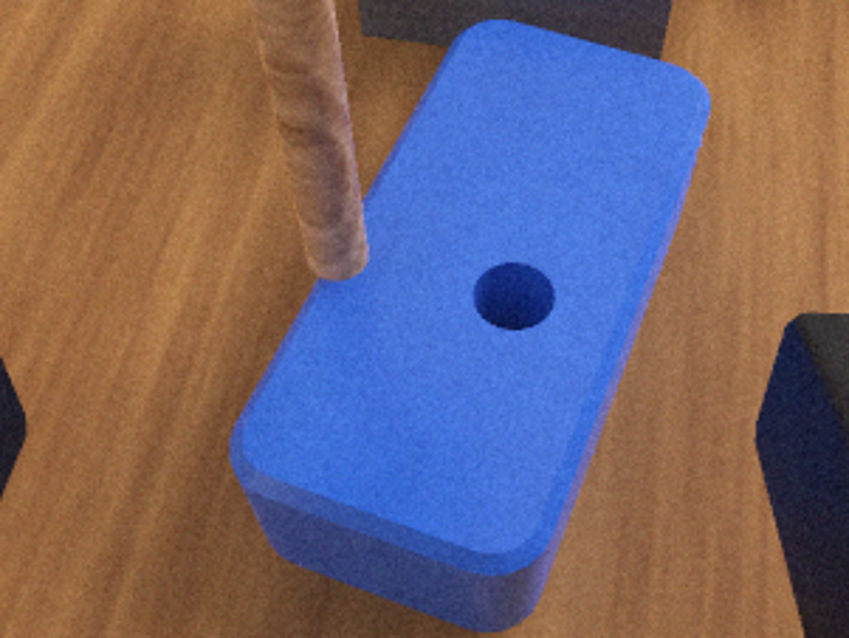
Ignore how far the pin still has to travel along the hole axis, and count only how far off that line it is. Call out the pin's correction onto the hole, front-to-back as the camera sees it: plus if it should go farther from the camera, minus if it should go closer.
-7 mm
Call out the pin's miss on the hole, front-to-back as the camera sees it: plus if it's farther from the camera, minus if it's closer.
+7 mm
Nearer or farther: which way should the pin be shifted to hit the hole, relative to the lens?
Nearer
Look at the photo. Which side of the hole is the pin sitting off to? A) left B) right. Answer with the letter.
A
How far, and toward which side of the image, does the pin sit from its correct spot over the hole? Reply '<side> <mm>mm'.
left 20mm
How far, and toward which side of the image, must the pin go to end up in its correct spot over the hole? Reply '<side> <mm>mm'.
right 20mm
